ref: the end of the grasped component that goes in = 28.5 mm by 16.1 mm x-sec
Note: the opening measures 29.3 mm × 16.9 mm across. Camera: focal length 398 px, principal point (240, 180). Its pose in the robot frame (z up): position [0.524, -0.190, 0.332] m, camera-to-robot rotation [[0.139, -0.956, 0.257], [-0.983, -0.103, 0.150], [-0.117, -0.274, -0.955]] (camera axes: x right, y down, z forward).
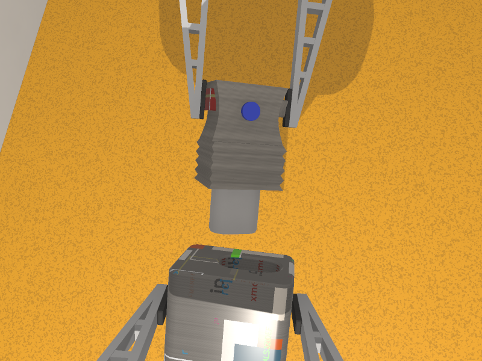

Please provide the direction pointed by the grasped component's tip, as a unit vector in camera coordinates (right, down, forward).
[-0.08, 0.99, 0.14]

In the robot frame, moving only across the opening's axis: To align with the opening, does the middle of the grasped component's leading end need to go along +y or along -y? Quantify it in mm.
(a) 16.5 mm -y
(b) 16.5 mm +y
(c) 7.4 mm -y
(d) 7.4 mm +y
a

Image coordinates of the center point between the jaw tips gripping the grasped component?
(243, 122)

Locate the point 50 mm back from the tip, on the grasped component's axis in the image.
(239, 144)

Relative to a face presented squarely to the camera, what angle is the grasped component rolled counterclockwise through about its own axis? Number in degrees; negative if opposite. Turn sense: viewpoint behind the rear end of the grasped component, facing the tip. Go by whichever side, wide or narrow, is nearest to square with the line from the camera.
18.9

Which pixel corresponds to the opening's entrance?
(249, 263)

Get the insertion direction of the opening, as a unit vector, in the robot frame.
[-0.92, 0.00, -0.40]

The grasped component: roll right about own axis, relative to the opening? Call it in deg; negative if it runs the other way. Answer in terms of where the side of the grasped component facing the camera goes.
26.6

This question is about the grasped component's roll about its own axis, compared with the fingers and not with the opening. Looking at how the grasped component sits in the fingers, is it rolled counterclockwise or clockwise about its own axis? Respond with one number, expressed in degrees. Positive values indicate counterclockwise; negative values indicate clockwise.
12.7

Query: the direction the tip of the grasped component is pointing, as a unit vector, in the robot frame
[-0.92, 0.00, -0.40]

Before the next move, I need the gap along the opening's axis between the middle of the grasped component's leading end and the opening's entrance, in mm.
2.0 mm

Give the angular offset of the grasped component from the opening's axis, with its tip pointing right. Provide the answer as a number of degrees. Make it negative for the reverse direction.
0.0

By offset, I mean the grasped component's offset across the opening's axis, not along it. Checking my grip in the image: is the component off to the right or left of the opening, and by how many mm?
Left, 10.1 mm

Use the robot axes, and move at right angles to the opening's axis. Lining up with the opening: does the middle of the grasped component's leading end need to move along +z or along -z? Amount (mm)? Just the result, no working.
+z, 41.0 mm

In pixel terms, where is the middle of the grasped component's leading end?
(232, 230)

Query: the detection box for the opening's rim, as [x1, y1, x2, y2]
[218, 255, 280, 271]

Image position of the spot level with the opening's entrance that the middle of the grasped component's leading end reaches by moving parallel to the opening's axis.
(232, 233)

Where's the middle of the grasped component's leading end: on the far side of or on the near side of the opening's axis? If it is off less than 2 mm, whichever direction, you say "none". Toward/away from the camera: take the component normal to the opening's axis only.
Far side

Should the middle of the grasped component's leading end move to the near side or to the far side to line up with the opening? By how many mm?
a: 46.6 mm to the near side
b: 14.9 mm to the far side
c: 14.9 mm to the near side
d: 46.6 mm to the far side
a

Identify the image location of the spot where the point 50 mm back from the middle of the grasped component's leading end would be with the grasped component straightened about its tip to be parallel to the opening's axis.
(239, 144)

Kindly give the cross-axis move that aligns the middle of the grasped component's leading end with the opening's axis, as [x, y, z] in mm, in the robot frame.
[-17.8, -16.5, 41.0]
